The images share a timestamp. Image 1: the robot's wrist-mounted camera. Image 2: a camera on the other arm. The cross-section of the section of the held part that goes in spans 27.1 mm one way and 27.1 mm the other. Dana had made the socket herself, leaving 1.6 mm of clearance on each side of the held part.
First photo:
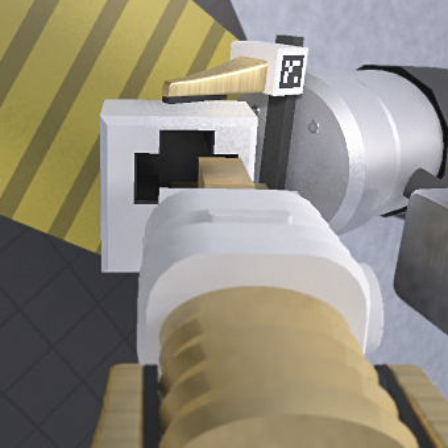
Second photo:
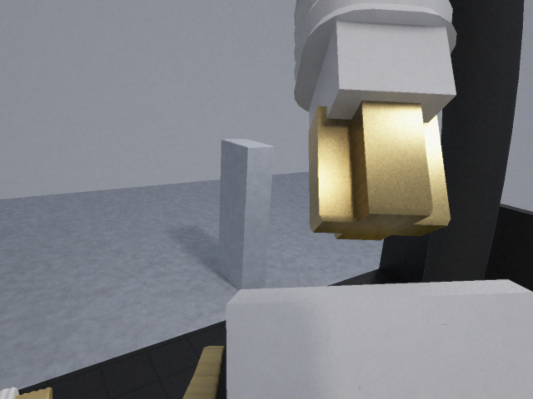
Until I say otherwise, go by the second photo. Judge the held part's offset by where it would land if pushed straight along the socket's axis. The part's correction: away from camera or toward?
Away from the camera.

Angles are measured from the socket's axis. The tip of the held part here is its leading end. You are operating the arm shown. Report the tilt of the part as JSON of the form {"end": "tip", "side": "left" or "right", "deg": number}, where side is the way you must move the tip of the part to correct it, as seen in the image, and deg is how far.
{"end": "tip", "side": "right", "deg": 3}

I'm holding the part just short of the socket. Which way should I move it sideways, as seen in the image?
Left.

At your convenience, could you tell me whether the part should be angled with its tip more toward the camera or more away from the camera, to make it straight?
Away

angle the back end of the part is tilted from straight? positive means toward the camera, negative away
-3°

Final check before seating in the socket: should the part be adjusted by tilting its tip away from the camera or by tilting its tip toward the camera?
It should be adjusted by tilting its tip 3° away from the camera.
